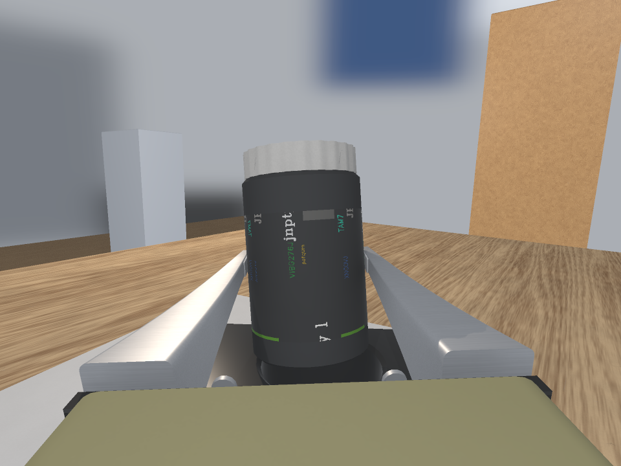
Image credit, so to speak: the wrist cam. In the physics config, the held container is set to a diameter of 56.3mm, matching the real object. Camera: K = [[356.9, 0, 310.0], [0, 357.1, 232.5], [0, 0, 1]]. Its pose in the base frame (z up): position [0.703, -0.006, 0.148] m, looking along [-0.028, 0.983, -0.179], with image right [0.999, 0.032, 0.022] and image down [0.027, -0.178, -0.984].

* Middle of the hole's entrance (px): x=321, y=359
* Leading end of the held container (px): x=311, y=347
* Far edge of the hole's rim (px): x=321, y=332
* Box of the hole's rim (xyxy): [261, 332, 382, 397]
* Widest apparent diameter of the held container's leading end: 107 px
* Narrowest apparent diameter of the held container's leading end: 39 px
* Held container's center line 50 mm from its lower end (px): x=305, y=246
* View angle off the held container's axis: 70°
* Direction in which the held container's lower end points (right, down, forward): [0.06, 1.00, 0.04]
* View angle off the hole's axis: 60°
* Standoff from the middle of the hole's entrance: 4.3 mm
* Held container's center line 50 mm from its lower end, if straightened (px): x=313, y=248

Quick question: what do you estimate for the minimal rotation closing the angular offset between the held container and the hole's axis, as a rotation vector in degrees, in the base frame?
[8, 5, 0]

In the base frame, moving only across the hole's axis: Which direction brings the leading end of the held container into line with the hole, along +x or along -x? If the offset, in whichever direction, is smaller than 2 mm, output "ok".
+x

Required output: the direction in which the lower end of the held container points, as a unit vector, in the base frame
[0.09, -0.13, -0.99]

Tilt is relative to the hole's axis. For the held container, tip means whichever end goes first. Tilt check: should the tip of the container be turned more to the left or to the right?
left

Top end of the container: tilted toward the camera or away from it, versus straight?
Away

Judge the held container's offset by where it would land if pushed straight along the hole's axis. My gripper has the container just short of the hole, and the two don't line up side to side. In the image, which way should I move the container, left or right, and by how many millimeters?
Right, 5.2 mm

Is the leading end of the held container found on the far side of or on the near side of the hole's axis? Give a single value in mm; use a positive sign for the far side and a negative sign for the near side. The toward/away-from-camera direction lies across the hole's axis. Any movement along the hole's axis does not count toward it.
4.0

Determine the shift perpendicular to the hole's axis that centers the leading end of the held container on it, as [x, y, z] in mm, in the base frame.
[5.2, -4.0, 0.0]
